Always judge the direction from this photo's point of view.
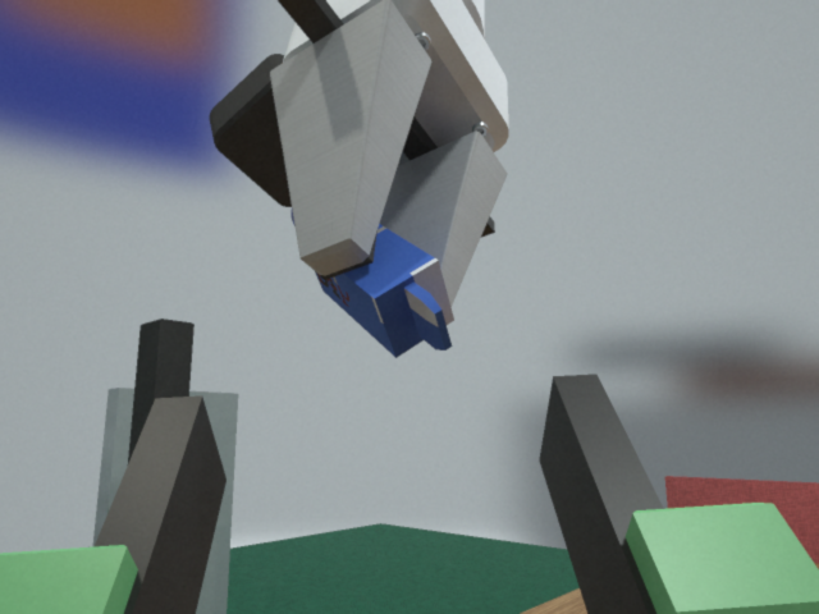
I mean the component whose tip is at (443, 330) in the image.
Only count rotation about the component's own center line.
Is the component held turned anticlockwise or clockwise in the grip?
clockwise
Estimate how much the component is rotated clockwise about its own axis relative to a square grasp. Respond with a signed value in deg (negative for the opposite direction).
24
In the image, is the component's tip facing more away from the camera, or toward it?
toward
